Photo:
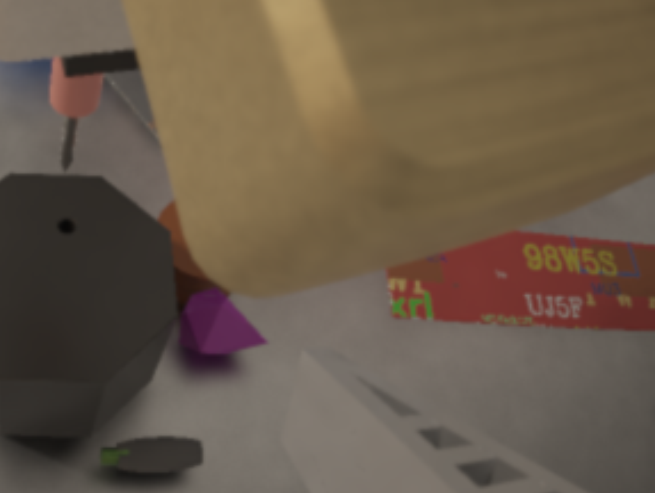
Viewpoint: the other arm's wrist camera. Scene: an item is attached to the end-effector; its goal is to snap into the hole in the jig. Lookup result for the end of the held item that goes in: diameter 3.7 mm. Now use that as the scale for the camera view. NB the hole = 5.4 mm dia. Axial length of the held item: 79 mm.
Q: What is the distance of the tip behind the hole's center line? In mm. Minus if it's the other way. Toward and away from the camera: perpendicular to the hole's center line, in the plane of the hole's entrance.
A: -3.2
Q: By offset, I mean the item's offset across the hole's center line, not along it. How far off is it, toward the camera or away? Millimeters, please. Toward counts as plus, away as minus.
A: +3.2 mm
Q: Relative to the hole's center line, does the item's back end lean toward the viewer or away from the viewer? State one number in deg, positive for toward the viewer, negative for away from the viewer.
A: 1
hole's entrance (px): (67, 225)
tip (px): (64, 171)
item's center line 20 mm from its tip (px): (71, 122)
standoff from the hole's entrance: 30.0 mm
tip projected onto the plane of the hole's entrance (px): (59, 233)
